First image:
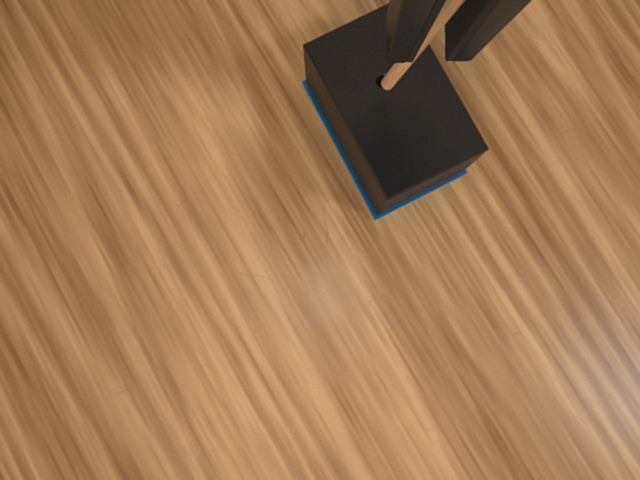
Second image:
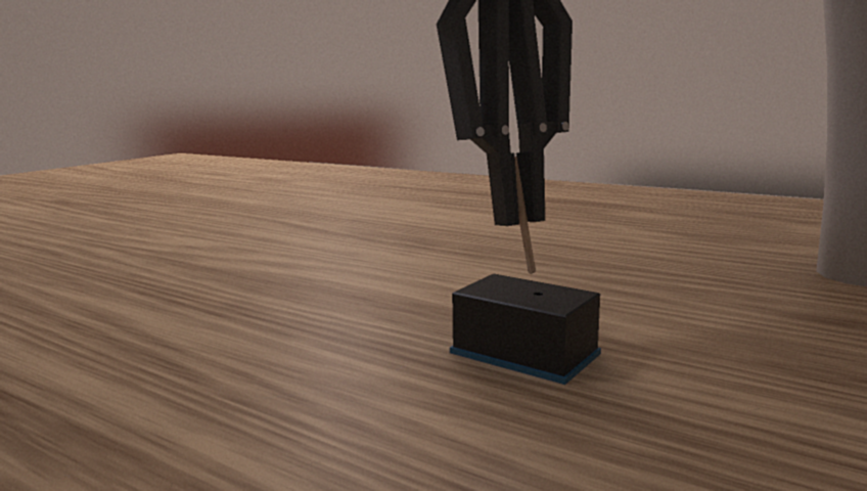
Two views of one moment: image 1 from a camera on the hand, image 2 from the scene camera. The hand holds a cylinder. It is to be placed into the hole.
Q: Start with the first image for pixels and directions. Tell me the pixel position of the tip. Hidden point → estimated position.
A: [386, 84]

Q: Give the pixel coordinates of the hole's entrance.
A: [383, 81]

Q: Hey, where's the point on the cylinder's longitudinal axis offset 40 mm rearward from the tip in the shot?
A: [433, 25]

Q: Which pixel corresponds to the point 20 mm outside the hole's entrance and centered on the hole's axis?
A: [390, 53]

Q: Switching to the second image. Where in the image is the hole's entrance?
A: [538, 293]

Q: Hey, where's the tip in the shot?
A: [532, 272]

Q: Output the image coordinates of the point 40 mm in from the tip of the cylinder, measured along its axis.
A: [520, 203]

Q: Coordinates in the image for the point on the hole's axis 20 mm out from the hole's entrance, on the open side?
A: [538, 258]

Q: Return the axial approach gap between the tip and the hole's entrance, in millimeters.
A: 10.7 mm

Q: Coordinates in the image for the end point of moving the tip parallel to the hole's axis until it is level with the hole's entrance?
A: [531, 290]

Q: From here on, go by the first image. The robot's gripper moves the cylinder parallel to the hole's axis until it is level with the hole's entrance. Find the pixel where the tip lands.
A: [383, 96]

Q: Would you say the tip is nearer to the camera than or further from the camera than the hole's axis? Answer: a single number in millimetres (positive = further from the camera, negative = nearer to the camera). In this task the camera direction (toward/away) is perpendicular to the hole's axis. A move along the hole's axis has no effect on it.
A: -6.1

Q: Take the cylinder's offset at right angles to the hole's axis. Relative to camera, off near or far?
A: Near

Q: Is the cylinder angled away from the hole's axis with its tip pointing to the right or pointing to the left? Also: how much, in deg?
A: Left, 11°

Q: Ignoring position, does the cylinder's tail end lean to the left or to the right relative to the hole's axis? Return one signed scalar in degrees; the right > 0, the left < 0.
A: 11

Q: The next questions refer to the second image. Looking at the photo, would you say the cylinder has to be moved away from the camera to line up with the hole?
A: No

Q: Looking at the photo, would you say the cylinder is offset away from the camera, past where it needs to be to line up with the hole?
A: Yes

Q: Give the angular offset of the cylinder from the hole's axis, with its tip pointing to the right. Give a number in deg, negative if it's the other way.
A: 10
